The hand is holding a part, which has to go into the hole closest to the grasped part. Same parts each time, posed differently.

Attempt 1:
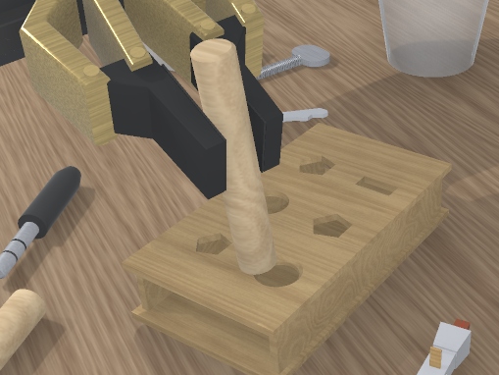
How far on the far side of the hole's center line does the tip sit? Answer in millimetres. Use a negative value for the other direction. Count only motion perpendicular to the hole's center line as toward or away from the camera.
+4.1

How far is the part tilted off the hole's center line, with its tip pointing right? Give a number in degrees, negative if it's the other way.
+5
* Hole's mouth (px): (278, 271)
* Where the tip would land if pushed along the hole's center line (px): (258, 265)

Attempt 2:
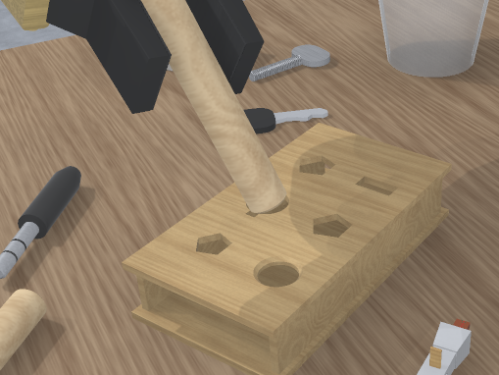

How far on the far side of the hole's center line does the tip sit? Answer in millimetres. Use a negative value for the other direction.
+1.9

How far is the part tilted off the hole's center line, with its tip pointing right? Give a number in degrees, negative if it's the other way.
+22
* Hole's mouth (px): (278, 271)
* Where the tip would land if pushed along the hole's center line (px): (274, 268)

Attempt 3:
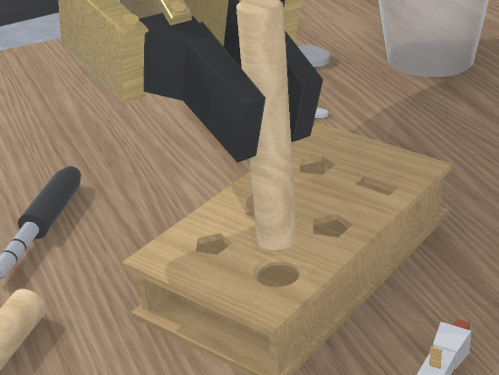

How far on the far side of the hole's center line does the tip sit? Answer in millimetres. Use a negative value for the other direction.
-0.2

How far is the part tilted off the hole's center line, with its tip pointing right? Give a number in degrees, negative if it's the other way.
0
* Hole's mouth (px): (278, 271)
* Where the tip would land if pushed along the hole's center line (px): (279, 271)

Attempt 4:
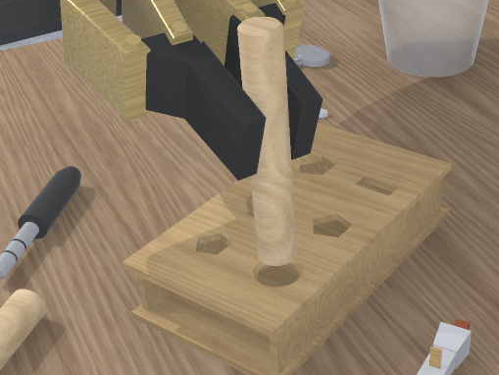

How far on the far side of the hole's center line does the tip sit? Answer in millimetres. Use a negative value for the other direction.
0.0

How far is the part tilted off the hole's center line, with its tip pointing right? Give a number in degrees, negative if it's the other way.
0
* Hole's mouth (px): (278, 271)
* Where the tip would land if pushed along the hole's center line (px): (278, 271)
